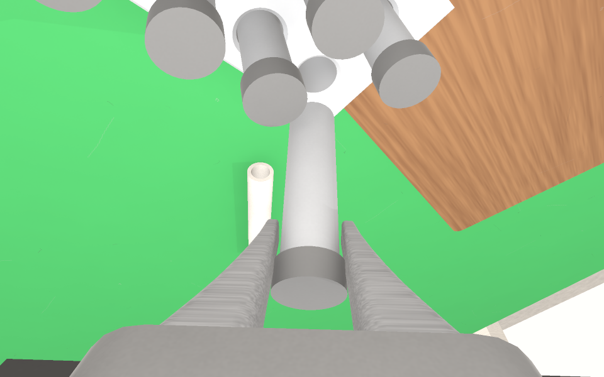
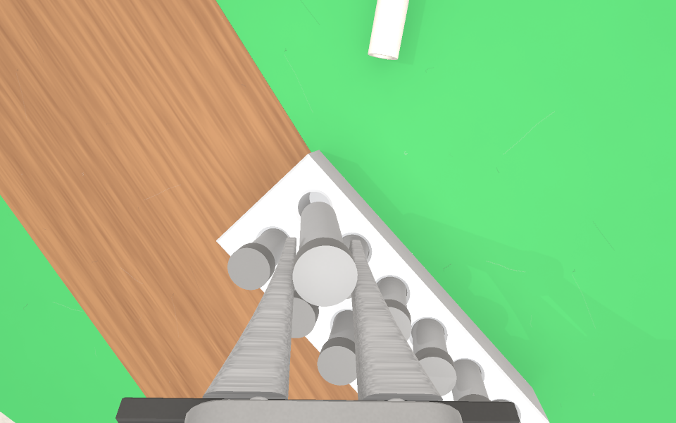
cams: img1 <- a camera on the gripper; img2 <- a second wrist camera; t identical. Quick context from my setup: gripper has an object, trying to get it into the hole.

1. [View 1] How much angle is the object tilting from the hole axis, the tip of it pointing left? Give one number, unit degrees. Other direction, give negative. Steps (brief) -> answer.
Tip at (312, 118)
50 mm back along its center line: (310, 217)
If it were straight, that would be at (342, 217)
The difference has a component of 30.5 px left
At about 3.08 px/mm, that's 30.5 / 3.08 = 9.9 mm
Its rear end leans asin(9.9 / 50) = 11° that way, so its tip points right
So: -11
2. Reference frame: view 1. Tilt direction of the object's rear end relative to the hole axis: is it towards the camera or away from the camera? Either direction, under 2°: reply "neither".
towards
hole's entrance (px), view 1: (317, 77)
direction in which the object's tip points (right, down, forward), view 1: [0.03, -0.76, 0.64]
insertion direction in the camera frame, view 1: [-0.18, -0.76, 0.62]
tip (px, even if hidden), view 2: (318, 218)
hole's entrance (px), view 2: (313, 208)
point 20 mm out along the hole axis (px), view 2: (306, 216)
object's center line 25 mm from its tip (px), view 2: (320, 232)
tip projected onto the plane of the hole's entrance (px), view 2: (327, 208)
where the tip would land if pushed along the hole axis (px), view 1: (300, 80)
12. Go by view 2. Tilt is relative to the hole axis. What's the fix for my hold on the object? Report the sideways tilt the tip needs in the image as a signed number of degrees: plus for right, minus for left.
12°
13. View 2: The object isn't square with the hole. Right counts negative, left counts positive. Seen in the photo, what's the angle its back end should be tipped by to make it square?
12°
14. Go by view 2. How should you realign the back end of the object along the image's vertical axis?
Tilt it up
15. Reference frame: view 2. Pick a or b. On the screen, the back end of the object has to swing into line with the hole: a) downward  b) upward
b
